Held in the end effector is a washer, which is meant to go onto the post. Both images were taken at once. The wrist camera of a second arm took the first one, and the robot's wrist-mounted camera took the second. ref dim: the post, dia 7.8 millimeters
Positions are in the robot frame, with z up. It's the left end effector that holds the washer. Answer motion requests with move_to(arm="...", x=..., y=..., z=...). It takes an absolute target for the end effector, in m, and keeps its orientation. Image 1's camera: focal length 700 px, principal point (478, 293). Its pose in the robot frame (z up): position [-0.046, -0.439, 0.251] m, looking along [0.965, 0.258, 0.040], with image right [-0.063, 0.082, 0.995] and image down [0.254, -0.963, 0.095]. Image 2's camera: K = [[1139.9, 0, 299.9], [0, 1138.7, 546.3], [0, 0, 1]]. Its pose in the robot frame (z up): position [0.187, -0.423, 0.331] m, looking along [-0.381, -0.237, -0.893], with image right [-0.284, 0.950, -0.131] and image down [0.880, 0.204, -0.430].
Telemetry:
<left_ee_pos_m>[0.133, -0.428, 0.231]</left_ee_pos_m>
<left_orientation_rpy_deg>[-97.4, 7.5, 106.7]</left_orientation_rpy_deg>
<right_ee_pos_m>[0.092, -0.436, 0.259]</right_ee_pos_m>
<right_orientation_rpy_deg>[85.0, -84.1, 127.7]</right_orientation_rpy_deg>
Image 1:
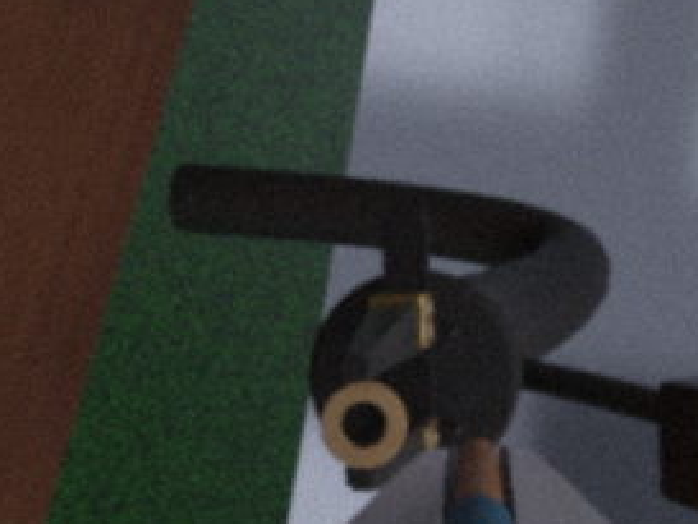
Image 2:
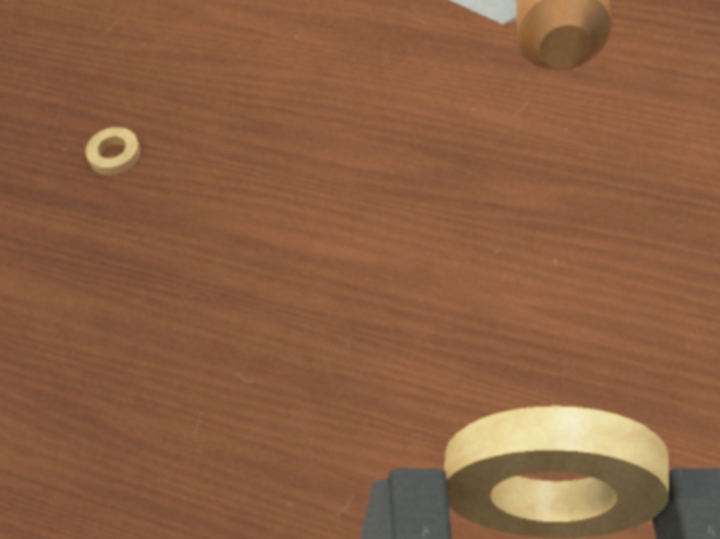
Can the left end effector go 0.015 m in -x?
move_to(arm="left", x=0.118, y=-0.428, z=0.231)
